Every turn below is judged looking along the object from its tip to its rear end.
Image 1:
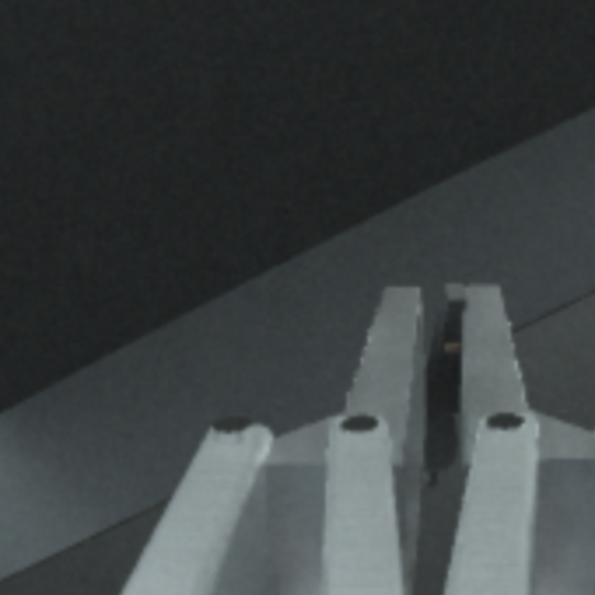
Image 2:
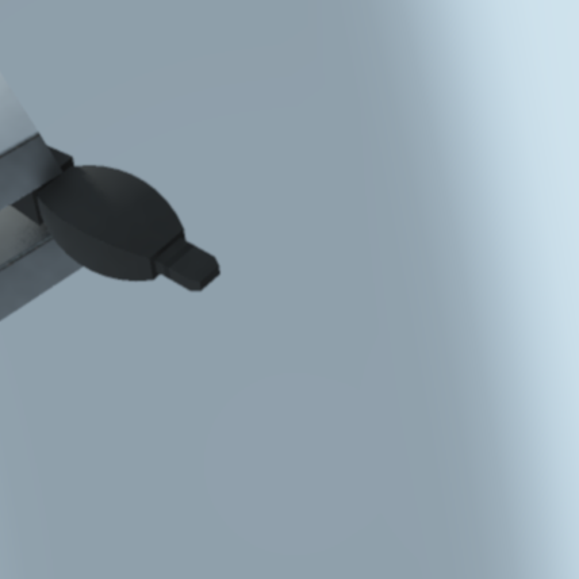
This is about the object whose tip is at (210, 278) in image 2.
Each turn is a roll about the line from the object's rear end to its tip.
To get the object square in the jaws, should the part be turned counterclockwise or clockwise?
Counterclockwise

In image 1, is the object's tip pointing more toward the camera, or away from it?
Away
